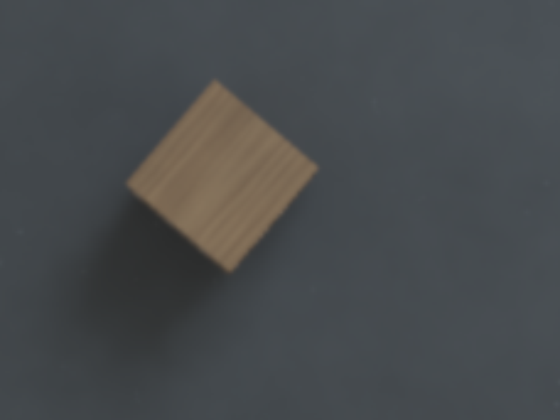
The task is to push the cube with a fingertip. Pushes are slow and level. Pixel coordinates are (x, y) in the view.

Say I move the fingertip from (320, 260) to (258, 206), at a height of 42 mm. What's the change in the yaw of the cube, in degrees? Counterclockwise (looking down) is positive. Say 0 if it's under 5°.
0
